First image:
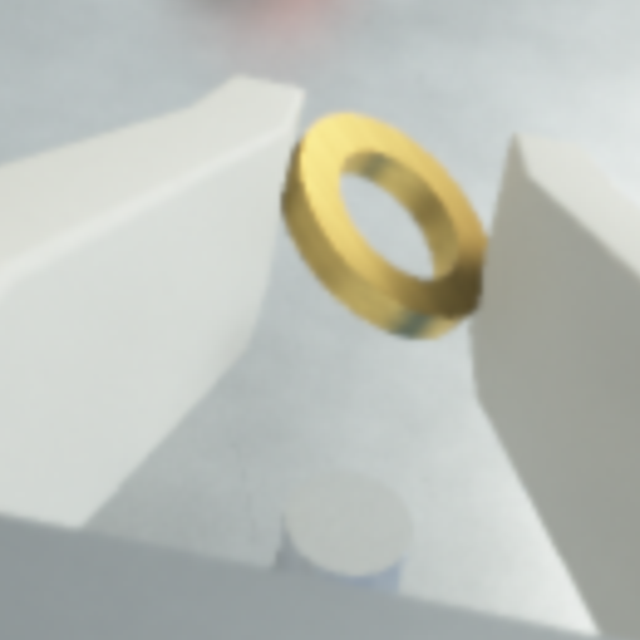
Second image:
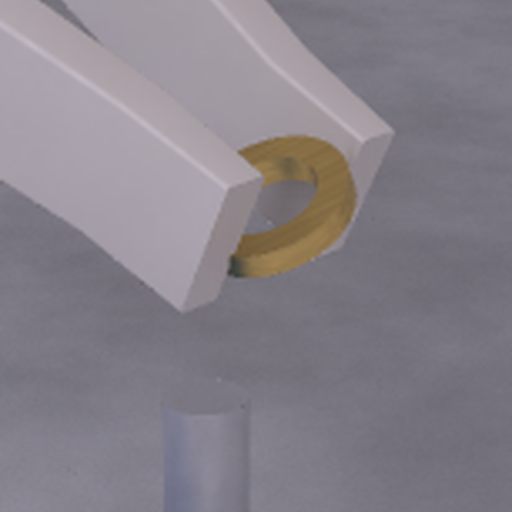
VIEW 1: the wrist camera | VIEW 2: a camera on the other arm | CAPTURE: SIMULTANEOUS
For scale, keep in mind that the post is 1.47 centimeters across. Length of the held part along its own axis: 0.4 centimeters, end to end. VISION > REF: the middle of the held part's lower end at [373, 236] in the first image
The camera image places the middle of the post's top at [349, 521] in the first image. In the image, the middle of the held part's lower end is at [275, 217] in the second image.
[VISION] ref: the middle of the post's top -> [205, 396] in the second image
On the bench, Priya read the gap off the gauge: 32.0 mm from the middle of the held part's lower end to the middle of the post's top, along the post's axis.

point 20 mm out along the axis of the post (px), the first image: [379, 399]
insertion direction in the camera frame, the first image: [-0.16, 0.80, 0.58]
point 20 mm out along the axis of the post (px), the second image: [203, 280]
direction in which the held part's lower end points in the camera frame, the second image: [0.31, 0.57, 0.76]
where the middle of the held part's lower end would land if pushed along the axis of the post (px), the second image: [274, 408]
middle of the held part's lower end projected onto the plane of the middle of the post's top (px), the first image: [329, 437]
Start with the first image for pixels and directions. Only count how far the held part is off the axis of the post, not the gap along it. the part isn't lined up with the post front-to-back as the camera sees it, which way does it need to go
forward, toward the camera
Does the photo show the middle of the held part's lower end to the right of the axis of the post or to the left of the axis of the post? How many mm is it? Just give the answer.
left, 4.5 mm
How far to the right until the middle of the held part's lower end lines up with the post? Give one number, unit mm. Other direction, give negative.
+4.5
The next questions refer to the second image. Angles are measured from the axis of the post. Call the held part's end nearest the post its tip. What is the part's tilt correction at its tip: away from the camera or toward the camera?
The tip needs 21.9° toward the camera.
